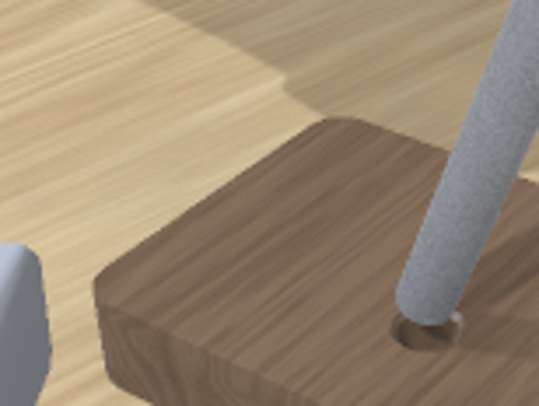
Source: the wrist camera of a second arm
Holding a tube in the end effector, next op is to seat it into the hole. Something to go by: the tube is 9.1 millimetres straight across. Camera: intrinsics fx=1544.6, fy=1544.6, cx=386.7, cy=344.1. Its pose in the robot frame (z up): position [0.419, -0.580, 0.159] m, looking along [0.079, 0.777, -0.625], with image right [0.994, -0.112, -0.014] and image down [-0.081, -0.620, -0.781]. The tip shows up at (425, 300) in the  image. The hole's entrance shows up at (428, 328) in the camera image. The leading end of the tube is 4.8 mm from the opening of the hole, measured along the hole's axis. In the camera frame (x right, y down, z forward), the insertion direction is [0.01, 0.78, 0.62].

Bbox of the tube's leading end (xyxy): [395, 276, 454, 325]
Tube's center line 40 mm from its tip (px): (505, 114)
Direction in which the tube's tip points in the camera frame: [-0.23, 0.57, 0.79]
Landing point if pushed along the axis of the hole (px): (425, 326)
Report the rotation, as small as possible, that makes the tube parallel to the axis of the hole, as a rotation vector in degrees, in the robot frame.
[-17, -13, 0]
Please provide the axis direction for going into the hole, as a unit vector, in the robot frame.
[0.00, 0.00, -1.00]
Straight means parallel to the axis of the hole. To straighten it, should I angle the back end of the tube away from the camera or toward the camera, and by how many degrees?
Away from the camera, 15 degrees
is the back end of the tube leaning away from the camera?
no
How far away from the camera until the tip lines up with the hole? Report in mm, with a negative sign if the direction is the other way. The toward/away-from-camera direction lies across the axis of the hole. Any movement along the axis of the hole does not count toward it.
-0.4
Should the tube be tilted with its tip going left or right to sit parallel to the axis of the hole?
Right
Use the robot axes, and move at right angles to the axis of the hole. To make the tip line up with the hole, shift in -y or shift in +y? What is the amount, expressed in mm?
-y, 0.5 mm
